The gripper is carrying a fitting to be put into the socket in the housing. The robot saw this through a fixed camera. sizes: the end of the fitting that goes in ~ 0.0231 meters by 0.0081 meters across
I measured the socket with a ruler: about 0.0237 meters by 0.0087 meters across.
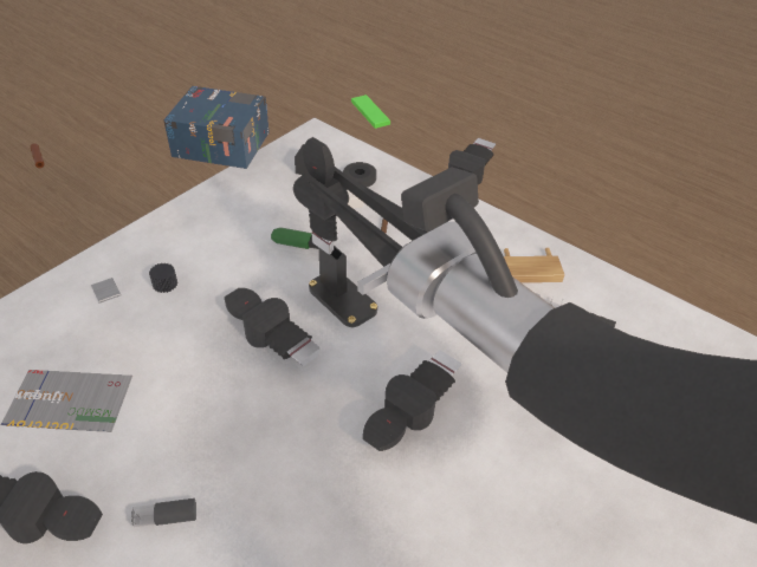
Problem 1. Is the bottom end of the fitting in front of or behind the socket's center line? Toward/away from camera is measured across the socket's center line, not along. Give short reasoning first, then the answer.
Leading end at (324, 246), socket at (332, 250)
Gap along the axis ≈ 8.9 mm
Pushed straight in, it lands at (324, 254)
Its miss has a component of 3.4 px toward the viewer
Scale that way ≈ 0.77 px/mm
Offset = 3.4 / 0.77 = 4.4 mm
Answer: In front

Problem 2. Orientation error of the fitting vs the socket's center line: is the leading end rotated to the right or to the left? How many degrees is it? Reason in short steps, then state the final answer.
Leading end at (324, 246)
50 mm back along its center line: (321, 199)
If it were straight, that would be at (322, 200)
The difference has a component of 1.6 px to the left
At about 1.24 px/mm, that's 1.6 / 1.24 = 1.3 mm
Its rear end leans asin(1.3 / 50) = 1° that way, so its leading end points to the right
Answer: 1° right

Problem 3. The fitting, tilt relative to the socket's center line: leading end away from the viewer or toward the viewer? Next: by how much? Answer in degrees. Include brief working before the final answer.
Leading end at (324, 246)
50 mm back along its center line: (321, 199)
If it were straight, that would be at (322, 200)
The difference has a component of 1.2 px away from the viewer
At about 0.77 px/mm, that's 1.2 / 0.77 = 1.6 mm
Its rear end leans asin(1.6 / 50) = 2° that way, so its leading end points toward the viewer
Answer: 2° toward
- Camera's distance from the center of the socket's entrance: 61.1 cm
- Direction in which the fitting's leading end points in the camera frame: [0.00, 0.73, 0.69]
